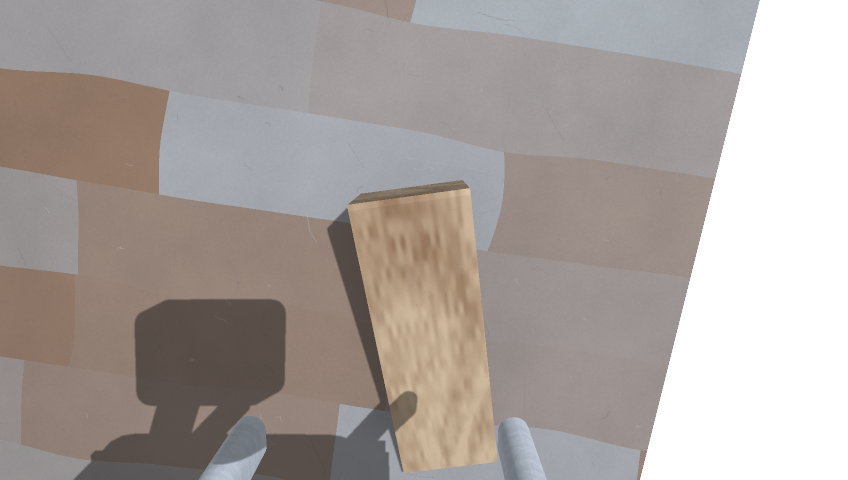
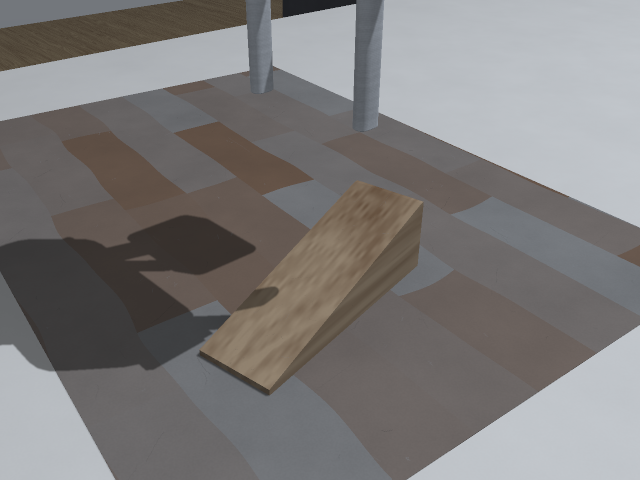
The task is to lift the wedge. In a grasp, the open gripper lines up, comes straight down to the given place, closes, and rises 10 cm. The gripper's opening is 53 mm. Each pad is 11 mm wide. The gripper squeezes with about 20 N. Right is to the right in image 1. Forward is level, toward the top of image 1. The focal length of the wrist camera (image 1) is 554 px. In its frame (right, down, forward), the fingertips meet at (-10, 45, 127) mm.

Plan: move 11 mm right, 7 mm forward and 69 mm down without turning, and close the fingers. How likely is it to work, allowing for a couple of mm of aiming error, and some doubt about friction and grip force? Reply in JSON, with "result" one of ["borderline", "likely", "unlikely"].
{"result": "likely"}
